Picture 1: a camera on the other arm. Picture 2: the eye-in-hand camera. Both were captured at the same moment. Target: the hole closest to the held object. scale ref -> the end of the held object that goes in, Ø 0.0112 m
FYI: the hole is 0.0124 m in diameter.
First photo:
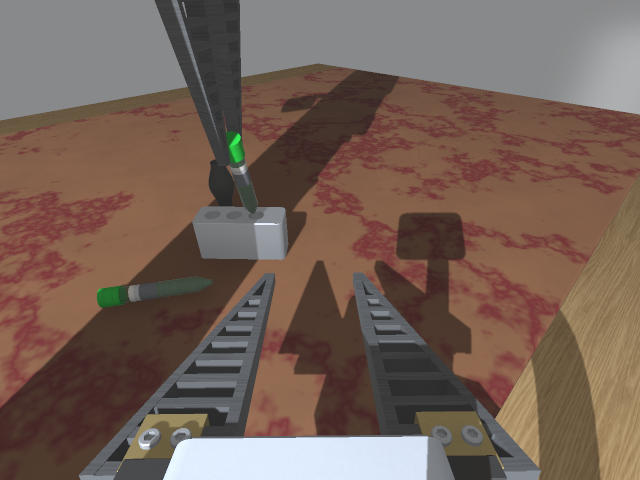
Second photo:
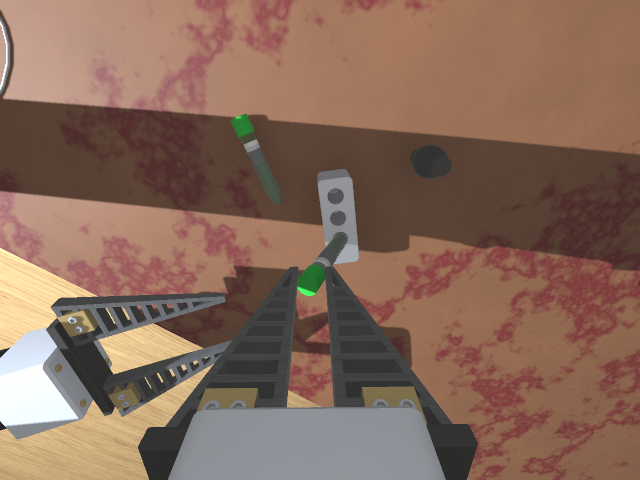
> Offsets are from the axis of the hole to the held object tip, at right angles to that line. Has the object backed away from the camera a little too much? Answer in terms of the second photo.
No

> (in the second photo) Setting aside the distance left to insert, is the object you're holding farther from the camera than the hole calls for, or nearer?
Nearer

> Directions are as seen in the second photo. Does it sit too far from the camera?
No.

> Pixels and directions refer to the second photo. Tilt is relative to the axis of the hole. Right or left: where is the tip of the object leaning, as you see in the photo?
right

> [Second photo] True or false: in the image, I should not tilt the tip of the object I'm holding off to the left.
False

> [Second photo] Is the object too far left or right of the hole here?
right

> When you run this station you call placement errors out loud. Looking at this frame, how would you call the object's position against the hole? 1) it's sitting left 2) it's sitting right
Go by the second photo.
2

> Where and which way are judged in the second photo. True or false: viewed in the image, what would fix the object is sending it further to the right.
False
